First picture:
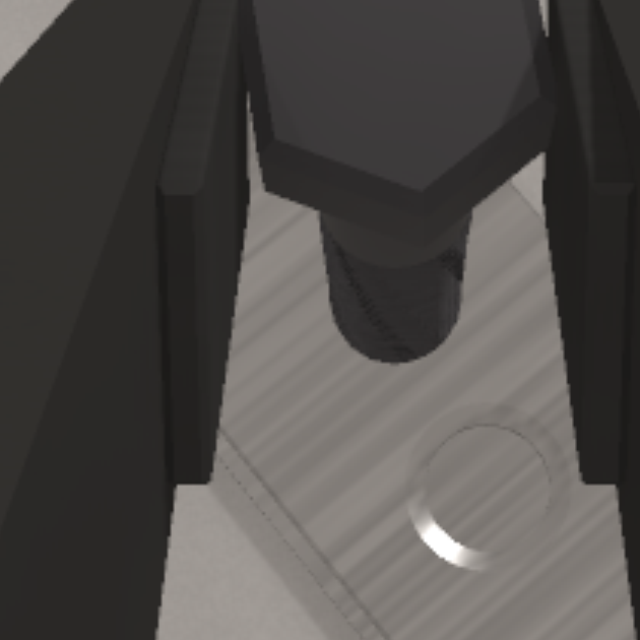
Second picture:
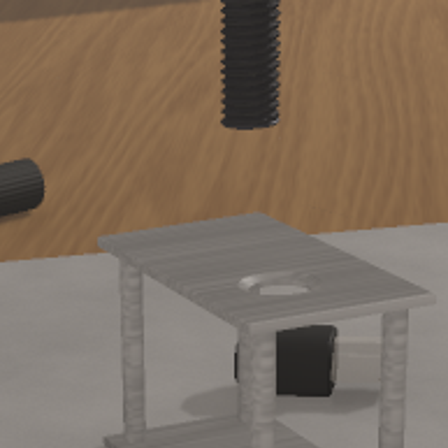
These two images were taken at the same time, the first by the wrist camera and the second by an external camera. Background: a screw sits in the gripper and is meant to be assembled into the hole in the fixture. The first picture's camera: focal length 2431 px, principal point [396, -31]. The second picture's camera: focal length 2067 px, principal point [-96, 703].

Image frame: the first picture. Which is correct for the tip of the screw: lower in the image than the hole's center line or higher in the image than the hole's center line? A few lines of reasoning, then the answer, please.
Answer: Bottom at [395, 300], hole at [488, 486]
Gap along the axis ≈ 28.5 mm
Pushed straight in, it lands at [395, 359]
Its miss has a component of 127.0 px up in the image
Scale that way ≈ 9.99 px/mm
Offset = 127.0 / 9.99 = 12.7 mm
Answer: Higher
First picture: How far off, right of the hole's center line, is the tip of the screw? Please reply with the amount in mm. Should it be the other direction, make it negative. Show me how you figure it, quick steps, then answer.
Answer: Bottom at [395, 300], hole at [488, 486]
Gap along the axis ≈ 28.5 mm
Pushed straight in, it lands at [395, 359]
Its miss has a component of 91.7 px left
Scale that way ≈ 9.94 px/mm
Offset = 91.7 / 9.94 = 9.2 mm
Answer: -9.2
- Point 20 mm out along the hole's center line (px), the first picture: [495, 456]
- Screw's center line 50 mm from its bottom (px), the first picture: [395, 154]
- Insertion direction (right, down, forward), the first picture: [0.00, 0.34, 0.94]
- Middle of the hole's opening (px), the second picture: [280, 283]
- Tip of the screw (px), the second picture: [250, 123]
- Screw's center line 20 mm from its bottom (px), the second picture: [250, 19]
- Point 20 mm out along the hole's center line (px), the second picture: [280, 182]
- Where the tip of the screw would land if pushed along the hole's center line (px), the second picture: [250, 264]
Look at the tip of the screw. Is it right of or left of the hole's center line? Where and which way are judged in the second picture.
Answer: Left
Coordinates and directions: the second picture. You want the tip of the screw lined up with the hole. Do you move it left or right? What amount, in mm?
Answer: Right, 6.0 mm
